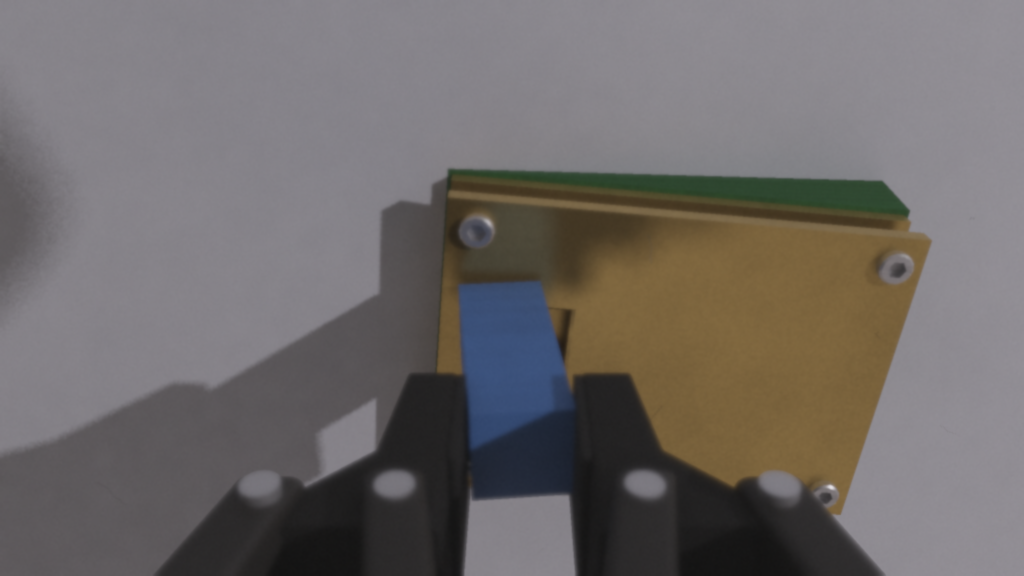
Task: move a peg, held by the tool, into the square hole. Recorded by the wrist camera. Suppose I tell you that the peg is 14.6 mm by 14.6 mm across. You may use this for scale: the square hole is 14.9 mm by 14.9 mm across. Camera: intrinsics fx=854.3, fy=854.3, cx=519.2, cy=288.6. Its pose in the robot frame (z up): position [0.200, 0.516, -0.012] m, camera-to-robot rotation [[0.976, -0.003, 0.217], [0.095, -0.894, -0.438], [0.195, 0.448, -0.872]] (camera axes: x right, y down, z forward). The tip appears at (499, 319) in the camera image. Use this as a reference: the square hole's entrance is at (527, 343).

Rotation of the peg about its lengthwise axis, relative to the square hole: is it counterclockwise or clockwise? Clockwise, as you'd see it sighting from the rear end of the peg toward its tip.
counterclockwise
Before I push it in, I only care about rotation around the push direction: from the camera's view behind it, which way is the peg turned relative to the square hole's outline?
Counterclockwise
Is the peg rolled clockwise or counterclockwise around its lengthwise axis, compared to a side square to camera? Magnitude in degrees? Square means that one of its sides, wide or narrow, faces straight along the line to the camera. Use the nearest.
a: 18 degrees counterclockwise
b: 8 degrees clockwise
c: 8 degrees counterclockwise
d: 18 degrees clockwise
b
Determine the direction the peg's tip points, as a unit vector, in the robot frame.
[0.10, -0.01, -1.00]
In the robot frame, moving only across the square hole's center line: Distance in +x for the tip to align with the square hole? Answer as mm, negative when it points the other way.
+5.6
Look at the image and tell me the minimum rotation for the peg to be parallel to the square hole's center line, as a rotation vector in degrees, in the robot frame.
[0, -6, 0]
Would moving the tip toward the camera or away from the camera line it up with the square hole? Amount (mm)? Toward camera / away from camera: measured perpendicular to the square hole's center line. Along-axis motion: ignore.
6.5 mm away
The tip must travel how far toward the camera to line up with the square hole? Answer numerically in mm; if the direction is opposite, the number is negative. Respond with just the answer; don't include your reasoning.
-6.5
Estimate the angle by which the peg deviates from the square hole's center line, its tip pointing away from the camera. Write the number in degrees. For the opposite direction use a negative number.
0
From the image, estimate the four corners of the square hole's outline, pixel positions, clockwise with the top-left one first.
(491, 305), (572, 312), (562, 380), (485, 374)
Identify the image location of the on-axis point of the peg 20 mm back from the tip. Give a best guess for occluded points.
(509, 377)
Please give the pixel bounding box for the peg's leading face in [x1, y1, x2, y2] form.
[458, 281, 540, 355]
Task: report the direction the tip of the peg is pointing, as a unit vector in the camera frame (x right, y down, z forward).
[-0.10, -0.44, 0.89]
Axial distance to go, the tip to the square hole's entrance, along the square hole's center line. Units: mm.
2.3 mm
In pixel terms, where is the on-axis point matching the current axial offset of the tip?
(528, 350)
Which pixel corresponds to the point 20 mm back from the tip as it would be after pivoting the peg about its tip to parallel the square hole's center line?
(497, 377)
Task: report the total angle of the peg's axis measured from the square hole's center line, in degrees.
6
